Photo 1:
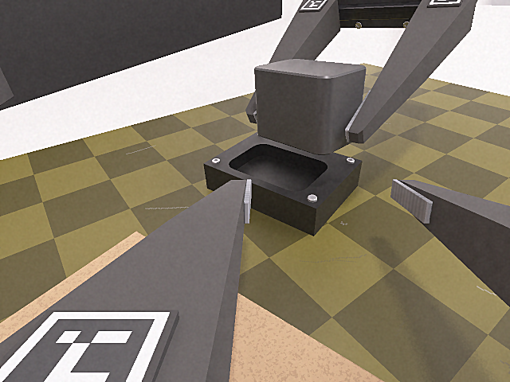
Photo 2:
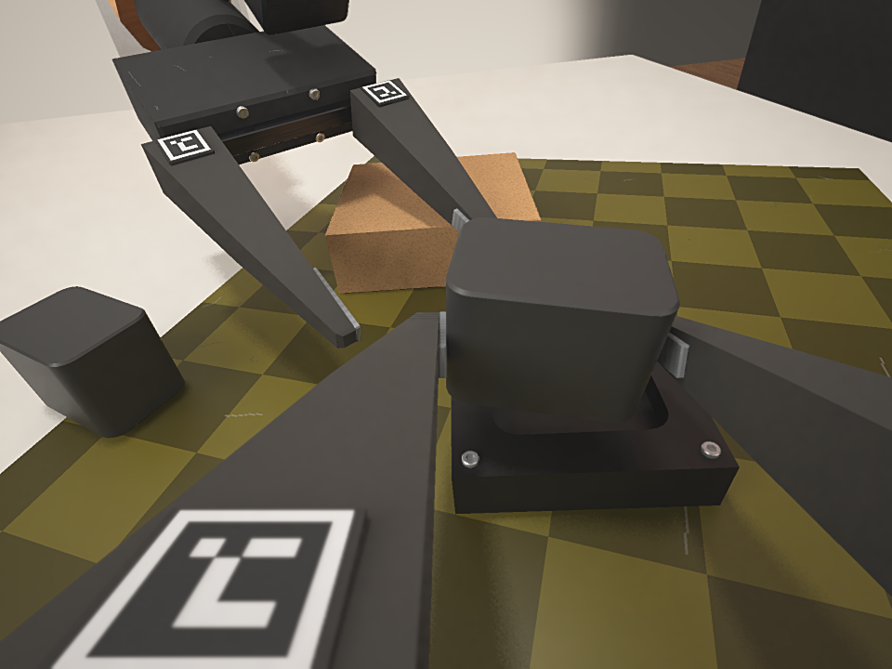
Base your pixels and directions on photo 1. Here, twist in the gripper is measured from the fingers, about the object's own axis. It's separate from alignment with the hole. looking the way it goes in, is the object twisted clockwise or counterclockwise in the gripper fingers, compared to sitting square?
clockwise
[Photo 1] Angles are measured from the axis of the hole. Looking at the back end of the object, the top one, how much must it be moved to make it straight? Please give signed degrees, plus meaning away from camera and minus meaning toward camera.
-5°
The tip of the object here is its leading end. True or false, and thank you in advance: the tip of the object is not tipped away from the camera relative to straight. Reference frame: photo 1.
True
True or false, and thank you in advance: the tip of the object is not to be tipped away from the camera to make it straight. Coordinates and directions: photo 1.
False
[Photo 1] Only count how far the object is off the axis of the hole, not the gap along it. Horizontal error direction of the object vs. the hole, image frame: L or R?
R
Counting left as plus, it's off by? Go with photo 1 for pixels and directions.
-15.9 mm
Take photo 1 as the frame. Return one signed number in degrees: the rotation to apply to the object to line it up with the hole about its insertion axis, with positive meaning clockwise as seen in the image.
-10
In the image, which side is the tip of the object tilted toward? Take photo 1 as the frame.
Right
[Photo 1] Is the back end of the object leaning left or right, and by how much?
Left, 2°
